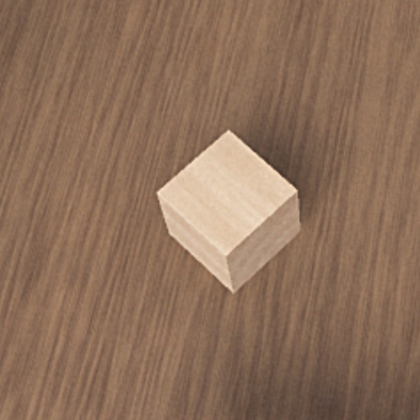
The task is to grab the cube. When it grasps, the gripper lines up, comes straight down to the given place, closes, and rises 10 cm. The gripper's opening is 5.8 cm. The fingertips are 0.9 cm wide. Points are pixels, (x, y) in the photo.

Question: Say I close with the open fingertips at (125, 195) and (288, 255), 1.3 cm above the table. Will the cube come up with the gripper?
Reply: Yes.
